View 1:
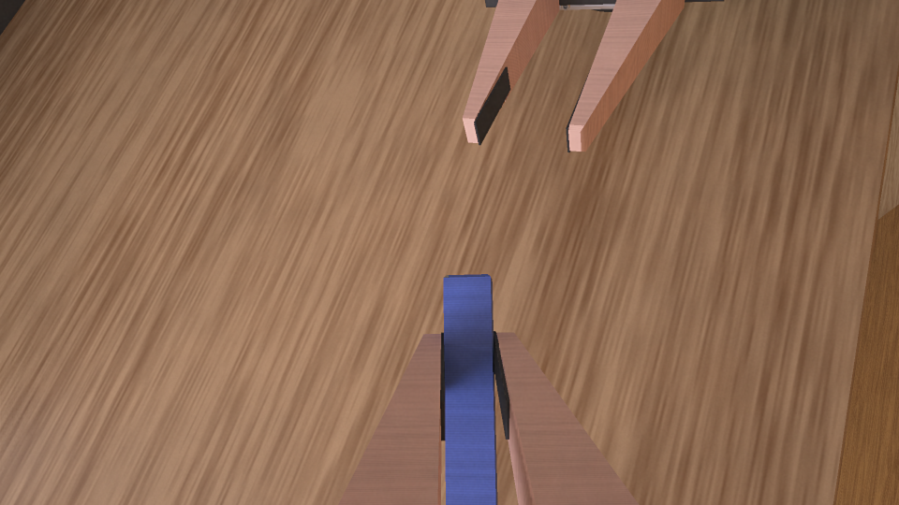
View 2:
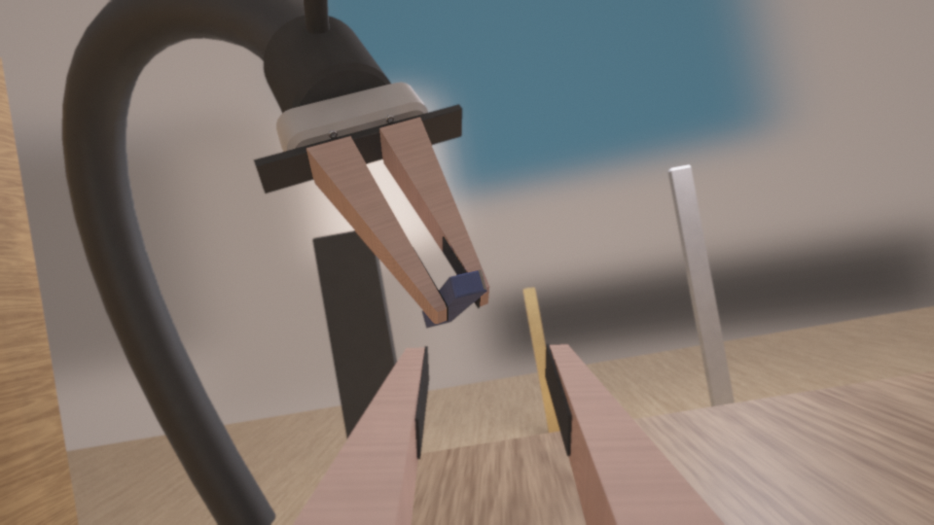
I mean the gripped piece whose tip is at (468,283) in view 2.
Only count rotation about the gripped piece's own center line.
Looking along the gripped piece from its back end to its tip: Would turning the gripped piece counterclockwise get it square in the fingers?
no
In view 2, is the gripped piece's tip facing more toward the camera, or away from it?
toward
